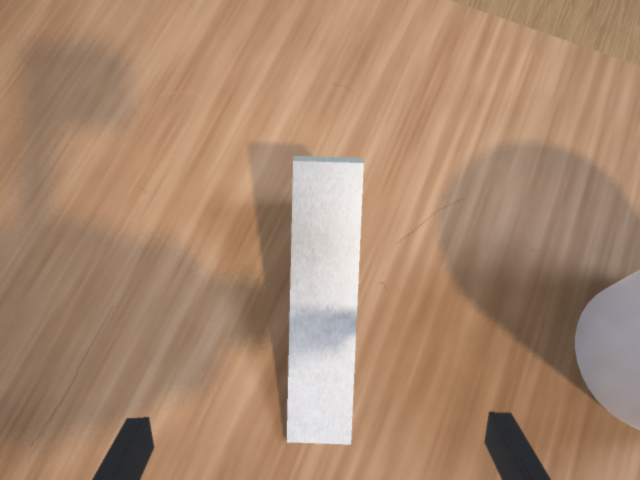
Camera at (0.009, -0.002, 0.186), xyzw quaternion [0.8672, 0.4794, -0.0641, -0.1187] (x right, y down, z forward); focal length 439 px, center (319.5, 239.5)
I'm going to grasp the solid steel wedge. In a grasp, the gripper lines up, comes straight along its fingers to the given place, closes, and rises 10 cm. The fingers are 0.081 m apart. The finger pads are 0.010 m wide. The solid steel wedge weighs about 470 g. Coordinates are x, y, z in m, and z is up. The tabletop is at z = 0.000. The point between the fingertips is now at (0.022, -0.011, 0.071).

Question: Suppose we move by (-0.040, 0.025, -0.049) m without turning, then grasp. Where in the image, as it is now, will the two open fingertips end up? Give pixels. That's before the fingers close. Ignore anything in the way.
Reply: (212, 275) and (426, 273)

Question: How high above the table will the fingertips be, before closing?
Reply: 0.023 m

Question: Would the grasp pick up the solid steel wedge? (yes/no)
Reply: yes

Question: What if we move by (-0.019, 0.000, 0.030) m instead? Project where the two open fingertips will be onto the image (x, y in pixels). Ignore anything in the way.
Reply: (46, 363) and (483, 357)

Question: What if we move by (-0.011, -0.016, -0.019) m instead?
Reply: (109, 418) and (393, 413)

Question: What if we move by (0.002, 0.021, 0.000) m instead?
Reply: (232, 391) and (558, 387)
